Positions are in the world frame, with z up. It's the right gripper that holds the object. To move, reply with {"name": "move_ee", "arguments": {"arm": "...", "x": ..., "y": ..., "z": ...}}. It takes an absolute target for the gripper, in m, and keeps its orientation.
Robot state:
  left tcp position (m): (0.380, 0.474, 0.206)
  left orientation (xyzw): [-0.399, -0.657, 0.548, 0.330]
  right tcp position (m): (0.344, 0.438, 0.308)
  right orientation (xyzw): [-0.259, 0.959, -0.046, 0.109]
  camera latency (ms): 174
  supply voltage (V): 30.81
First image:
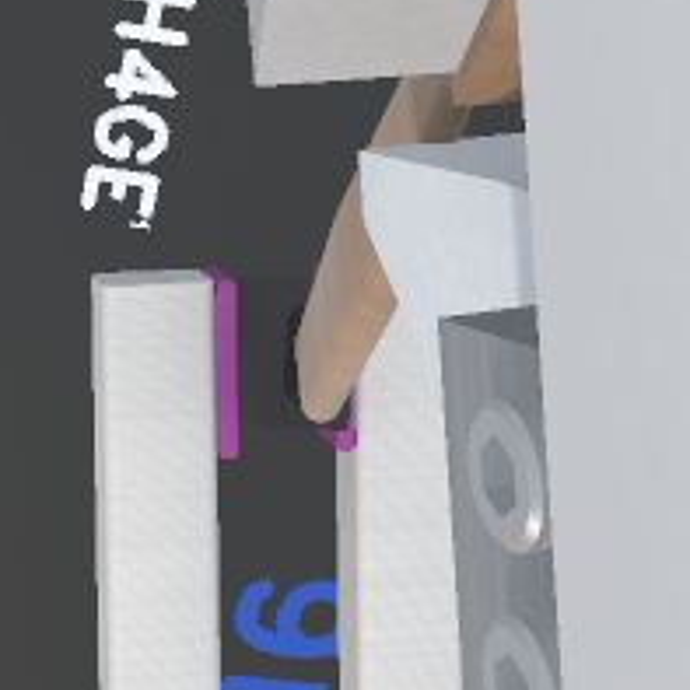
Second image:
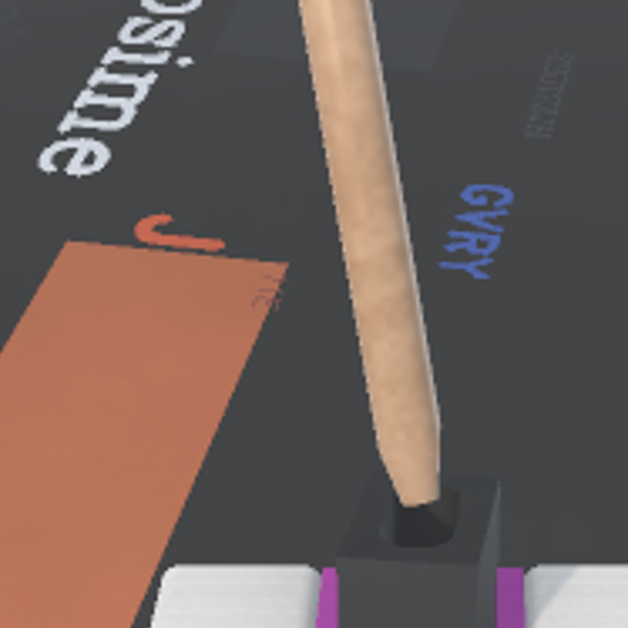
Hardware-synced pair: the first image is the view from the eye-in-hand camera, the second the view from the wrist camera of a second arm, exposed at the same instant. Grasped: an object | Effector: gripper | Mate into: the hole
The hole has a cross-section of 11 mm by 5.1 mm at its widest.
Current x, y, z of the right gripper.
(0.344, 0.438, 0.308)
